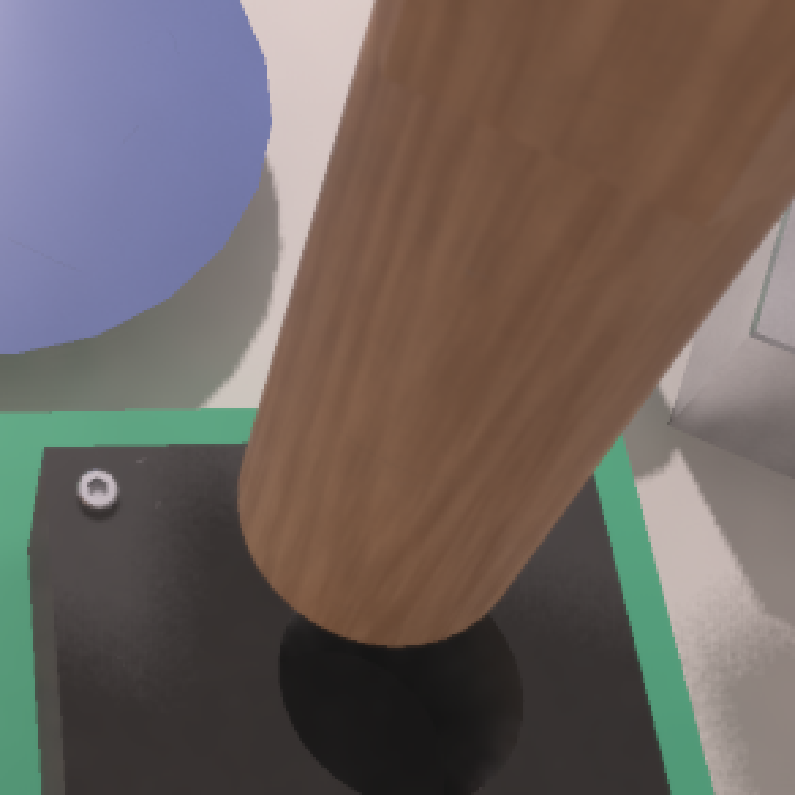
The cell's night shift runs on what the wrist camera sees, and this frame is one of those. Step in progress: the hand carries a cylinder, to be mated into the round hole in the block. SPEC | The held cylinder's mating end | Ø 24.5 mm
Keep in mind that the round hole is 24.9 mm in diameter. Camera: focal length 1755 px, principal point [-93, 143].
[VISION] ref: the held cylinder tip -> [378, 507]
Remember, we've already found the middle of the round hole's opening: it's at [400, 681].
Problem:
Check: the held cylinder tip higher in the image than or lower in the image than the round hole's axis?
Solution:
Higher
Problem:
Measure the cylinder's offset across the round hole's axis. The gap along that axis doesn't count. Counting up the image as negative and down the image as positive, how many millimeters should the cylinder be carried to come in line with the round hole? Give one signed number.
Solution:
+5 mm
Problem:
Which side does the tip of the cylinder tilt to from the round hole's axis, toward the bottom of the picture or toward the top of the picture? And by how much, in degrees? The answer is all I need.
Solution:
0 deg
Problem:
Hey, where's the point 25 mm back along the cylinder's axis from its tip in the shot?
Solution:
[436, 388]
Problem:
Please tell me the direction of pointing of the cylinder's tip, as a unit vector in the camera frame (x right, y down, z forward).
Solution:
[0.05, 0.54, 0.84]
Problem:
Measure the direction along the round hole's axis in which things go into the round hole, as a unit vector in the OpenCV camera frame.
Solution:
[0.00, 0.54, 0.84]
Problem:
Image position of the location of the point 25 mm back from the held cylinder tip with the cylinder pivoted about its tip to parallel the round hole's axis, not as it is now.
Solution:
[452, 386]
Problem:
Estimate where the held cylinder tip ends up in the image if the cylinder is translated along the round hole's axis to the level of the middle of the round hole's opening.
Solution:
[304, 629]
